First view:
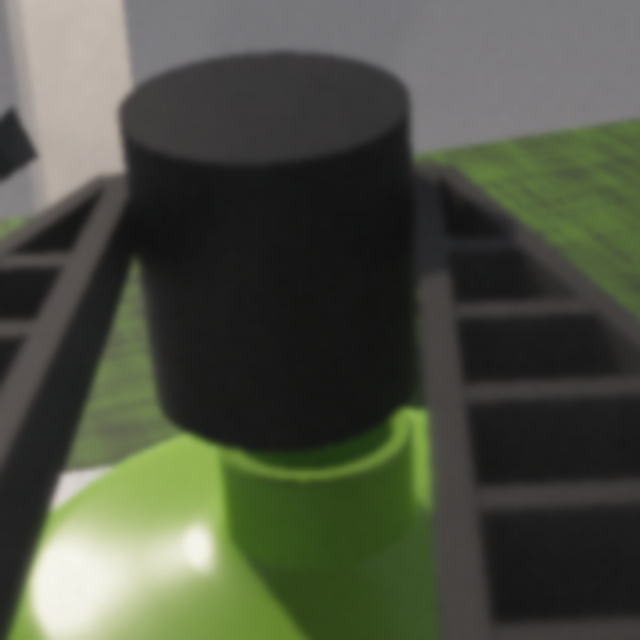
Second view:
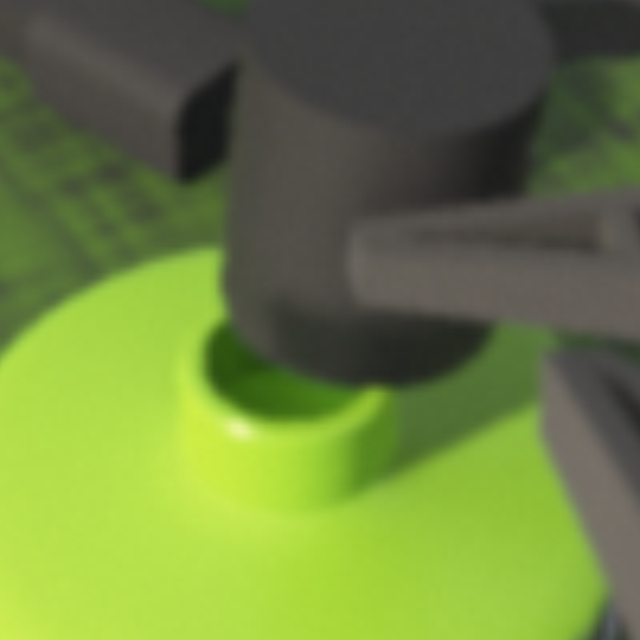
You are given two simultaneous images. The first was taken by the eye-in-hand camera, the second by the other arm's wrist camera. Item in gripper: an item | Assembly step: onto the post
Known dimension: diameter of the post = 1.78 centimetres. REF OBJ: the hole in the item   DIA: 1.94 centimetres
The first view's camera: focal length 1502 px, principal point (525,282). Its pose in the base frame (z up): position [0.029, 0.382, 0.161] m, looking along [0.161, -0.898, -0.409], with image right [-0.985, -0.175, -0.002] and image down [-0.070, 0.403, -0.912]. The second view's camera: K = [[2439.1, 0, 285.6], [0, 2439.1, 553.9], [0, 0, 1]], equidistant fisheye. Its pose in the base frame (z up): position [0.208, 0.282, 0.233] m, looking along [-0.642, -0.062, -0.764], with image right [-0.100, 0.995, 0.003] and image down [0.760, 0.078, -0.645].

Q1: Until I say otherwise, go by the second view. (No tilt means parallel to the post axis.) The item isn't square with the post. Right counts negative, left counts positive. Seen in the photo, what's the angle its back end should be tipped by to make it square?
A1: 5°
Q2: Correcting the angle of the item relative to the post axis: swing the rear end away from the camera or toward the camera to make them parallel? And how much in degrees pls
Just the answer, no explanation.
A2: Toward, 1 degree
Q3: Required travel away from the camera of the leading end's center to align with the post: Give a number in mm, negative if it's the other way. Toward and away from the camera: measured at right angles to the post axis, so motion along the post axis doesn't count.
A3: 1
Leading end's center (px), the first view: (289,379)
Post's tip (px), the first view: (315,429)
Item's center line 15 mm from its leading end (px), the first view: (275,222)
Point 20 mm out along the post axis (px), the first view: (301,225)
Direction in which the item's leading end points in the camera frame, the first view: [0.00, 0.87, 0.49]
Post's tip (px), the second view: (289,358)
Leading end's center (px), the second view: (359,293)
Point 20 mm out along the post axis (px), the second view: (291,171)
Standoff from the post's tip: 8 mm
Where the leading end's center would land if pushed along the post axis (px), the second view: (357,364)
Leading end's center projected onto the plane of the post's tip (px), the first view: (295,460)
